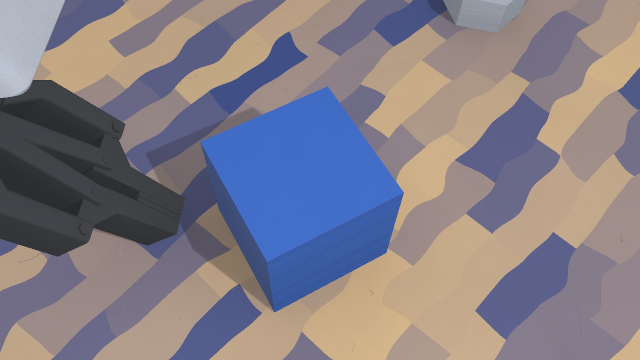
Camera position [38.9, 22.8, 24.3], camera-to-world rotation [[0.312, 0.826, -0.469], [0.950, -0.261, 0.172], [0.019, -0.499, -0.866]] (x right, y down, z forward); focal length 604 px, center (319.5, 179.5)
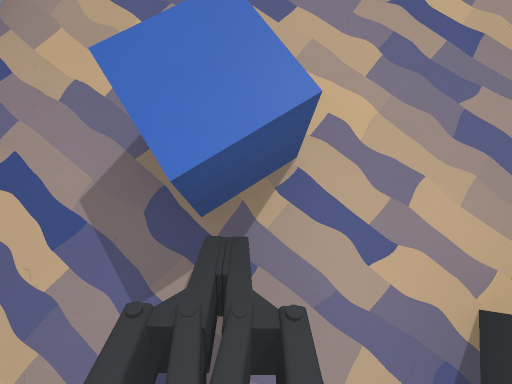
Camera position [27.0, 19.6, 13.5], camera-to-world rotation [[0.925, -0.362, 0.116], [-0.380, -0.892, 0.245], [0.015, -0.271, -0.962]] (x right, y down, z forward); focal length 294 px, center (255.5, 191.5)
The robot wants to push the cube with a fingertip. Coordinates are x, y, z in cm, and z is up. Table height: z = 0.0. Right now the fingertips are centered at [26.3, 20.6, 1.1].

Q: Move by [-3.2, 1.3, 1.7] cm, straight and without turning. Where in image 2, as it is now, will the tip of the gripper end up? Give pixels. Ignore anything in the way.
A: [124, 255]

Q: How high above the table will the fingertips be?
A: 2.8 cm

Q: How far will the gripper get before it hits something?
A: All the way

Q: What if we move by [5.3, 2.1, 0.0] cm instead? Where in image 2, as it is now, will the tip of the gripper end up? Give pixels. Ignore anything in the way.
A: [322, 167]

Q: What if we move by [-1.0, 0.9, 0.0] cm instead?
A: [198, 246]
